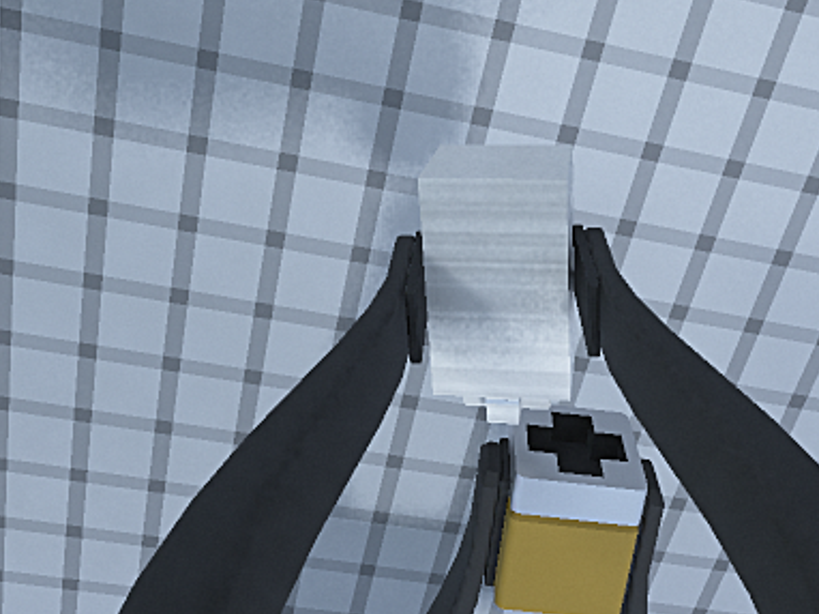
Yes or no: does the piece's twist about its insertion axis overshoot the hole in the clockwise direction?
Yes

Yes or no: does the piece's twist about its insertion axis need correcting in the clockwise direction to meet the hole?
No

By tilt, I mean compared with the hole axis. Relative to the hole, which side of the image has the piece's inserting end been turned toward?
Right

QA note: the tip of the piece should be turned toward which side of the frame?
Left

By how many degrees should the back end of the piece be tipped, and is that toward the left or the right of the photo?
10°, toward the right.

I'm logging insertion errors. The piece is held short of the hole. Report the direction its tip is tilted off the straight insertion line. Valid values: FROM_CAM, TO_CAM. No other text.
FROM_CAM

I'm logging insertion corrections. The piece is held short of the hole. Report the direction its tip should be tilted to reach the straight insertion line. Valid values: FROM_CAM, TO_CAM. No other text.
TO_CAM

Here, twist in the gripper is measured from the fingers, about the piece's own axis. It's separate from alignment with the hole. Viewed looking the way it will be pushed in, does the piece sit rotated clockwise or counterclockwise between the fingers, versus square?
clockwise

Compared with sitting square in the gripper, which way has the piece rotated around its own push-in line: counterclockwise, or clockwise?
It has rotated clockwise, by 8 degrees.

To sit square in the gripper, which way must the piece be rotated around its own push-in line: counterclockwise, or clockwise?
It must be rotated counterclockwise, by 8 degrees.

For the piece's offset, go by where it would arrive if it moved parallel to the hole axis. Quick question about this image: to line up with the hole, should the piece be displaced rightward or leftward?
It should be displaced rightward.

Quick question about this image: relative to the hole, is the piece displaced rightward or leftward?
It's displaced leftward.
